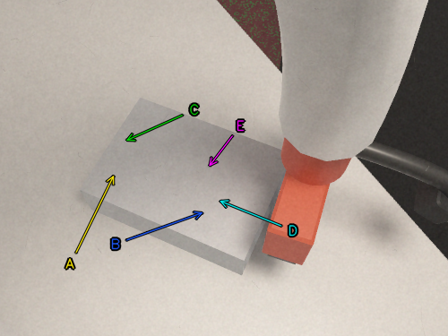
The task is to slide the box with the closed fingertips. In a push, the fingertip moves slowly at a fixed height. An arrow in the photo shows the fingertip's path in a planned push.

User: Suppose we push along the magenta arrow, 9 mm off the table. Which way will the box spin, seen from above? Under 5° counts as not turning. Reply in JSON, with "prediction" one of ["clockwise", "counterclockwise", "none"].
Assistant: {"prediction": "none"}
